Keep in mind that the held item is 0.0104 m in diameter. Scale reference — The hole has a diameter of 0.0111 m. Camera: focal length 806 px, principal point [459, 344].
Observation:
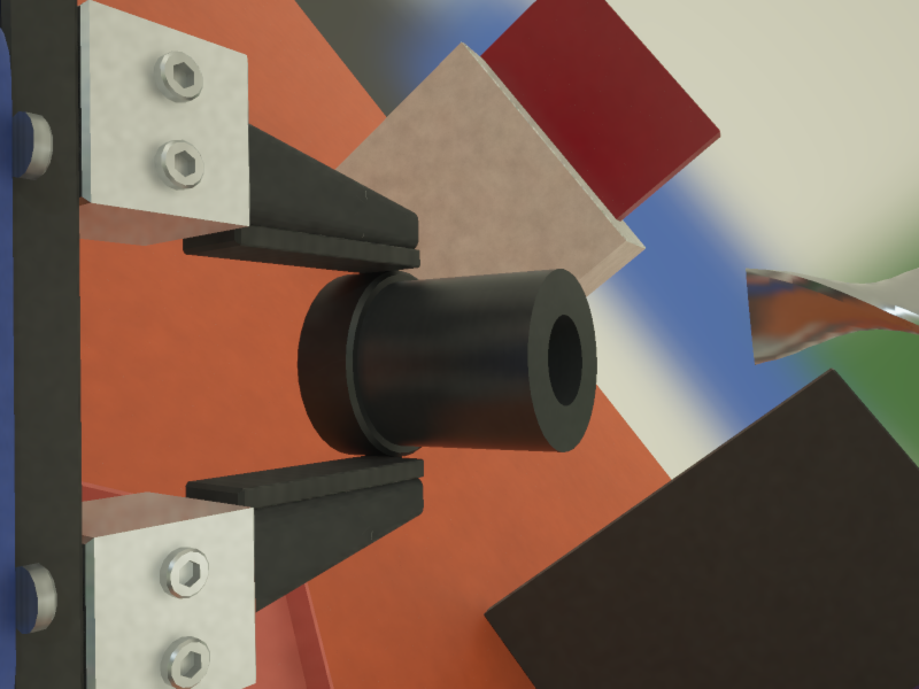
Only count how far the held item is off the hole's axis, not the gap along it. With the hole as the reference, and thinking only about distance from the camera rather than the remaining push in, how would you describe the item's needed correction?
Further from the camera
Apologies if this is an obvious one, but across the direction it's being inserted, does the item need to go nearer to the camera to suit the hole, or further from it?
further
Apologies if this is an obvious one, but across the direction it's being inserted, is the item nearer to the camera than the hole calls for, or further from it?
nearer
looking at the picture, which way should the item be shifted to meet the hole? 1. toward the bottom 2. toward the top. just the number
1
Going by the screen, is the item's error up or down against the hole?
The error is up on the screen.
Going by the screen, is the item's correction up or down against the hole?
The correction is down on the screen.
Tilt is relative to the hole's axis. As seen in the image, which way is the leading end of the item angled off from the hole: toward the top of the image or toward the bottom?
bottom
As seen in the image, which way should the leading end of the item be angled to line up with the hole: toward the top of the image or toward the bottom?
top
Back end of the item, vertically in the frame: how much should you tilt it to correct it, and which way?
3°, down
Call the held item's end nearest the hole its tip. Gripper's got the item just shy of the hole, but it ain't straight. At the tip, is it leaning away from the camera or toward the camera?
Toward
